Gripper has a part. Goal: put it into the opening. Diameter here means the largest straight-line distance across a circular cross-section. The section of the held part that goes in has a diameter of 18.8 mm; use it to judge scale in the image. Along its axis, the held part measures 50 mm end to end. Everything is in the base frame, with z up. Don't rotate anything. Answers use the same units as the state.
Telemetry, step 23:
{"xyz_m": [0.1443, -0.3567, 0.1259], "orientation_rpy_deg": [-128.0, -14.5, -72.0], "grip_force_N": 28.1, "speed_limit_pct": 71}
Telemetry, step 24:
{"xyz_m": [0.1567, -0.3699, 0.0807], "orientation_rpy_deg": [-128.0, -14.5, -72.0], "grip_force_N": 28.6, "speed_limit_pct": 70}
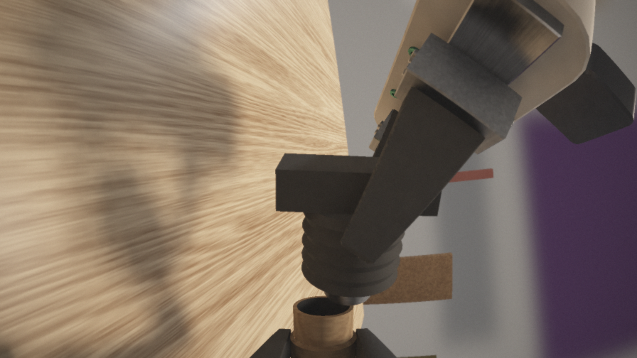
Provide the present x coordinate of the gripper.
0.1567 m

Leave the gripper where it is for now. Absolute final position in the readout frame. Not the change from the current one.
[0.1567, -0.3699, 0.0807]
